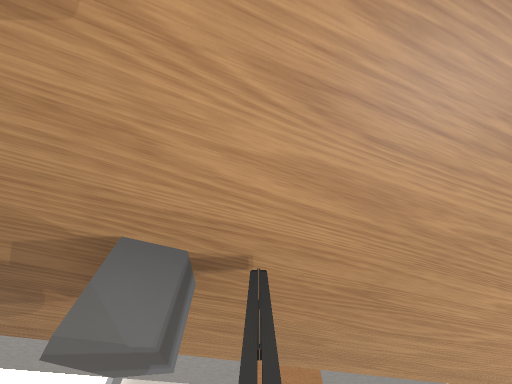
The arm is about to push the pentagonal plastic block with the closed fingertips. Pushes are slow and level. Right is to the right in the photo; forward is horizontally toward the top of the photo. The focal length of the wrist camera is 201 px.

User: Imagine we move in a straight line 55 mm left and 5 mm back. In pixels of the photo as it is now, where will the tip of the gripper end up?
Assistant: (161, 280)

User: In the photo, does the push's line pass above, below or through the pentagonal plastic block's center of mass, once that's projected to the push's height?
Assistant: Through it

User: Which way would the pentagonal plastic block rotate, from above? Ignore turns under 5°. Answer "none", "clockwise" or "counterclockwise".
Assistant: none

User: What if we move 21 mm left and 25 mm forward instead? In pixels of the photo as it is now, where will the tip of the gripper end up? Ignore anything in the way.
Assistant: (214, 245)

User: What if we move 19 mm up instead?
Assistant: (259, 311)
